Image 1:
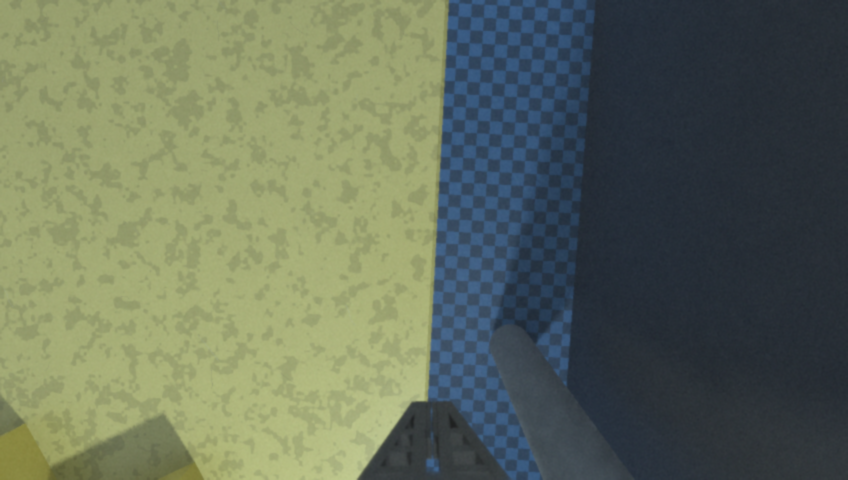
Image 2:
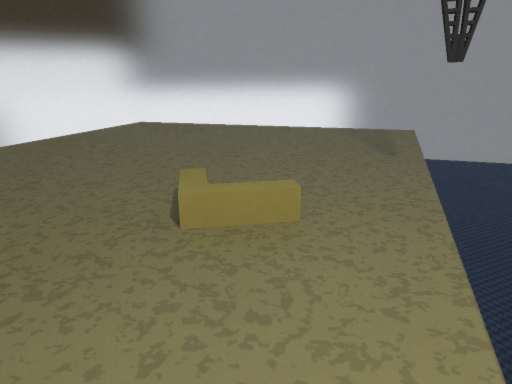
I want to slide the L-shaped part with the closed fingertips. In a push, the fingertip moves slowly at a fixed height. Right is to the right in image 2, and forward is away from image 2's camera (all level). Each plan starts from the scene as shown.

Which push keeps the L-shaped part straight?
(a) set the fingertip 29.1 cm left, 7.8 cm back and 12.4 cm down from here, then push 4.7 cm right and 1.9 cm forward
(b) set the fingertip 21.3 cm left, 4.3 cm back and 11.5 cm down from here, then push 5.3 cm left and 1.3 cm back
(a)

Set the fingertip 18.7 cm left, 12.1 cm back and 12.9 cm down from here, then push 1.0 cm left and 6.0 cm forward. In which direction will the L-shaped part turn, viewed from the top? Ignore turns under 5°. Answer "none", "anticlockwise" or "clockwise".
anticlockwise

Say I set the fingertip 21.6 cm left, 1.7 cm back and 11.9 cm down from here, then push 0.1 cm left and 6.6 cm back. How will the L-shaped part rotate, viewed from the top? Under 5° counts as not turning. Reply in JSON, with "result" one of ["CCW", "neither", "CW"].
{"result": "CW"}

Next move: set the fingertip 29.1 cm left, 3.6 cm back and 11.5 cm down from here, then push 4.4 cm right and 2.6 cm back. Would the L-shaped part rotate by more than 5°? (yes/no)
yes

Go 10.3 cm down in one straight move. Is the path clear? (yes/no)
yes

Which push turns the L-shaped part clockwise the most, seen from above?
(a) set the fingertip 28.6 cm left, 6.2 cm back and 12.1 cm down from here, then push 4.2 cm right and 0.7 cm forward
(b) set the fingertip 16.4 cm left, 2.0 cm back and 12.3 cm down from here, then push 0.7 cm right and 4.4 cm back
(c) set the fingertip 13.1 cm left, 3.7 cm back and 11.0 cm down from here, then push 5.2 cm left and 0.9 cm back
(b)
